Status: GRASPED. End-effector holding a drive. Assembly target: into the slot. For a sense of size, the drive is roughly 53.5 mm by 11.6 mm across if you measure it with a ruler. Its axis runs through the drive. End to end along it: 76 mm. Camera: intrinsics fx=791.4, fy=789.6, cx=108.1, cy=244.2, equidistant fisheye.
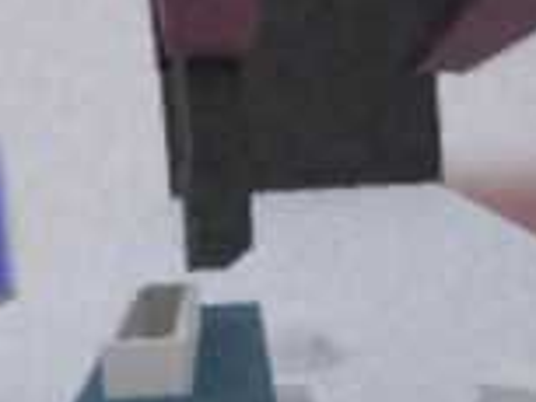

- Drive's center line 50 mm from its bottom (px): (201, 58)
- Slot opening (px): (155, 308)
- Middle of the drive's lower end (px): (215, 262)
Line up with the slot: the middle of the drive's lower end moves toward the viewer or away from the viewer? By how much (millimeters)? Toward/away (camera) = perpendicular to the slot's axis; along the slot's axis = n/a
Unclear from this view: probably between 7.0 mm toward and 8.0 mm away. I'd look again from closer, or from another side.
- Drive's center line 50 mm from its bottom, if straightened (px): (197, 46)
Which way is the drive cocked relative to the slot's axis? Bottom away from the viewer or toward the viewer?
Toward
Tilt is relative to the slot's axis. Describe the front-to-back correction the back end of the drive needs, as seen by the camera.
Leaning toward the camera
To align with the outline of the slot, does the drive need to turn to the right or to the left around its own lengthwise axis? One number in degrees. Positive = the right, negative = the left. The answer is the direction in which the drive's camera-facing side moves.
-6
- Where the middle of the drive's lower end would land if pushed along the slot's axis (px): (217, 301)
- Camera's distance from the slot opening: 18.4 cm
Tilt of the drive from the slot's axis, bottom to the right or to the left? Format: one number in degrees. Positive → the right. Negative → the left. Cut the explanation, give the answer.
-1
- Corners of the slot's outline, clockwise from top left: (141, 286), (187, 283), (174, 337), (113, 340)
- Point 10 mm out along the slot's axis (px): (152, 266)
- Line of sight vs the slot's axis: 77 deg
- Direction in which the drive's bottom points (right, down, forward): [0.04, 0.99, -0.12]
